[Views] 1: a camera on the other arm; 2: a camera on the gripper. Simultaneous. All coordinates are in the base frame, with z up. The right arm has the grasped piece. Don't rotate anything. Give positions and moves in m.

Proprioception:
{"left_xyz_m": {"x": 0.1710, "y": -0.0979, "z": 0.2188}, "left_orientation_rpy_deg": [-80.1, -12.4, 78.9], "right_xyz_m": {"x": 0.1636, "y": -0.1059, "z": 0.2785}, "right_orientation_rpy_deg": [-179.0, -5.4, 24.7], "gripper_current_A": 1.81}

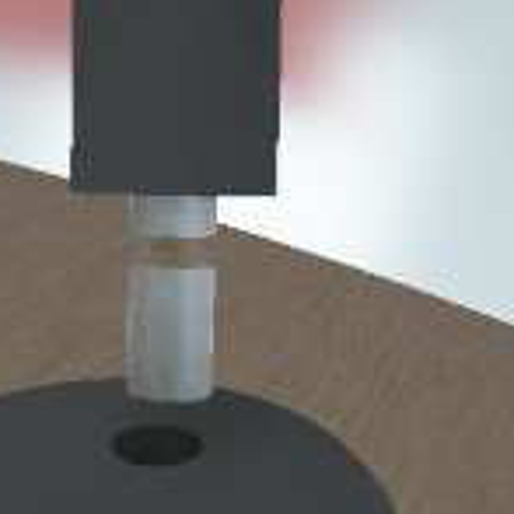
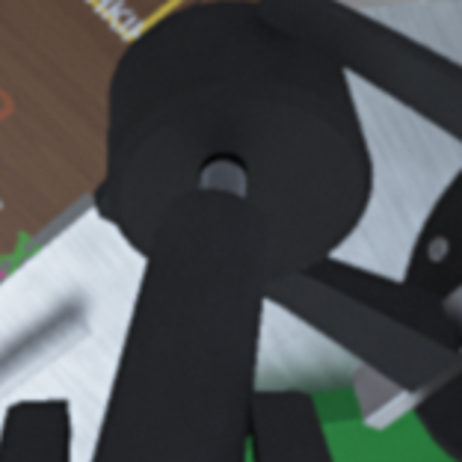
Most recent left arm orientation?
[-80.1, -12.4, 78.9]

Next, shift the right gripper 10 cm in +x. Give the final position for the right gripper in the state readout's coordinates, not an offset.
{"x": 0.2636, "y": -0.1059, "z": 0.2785}
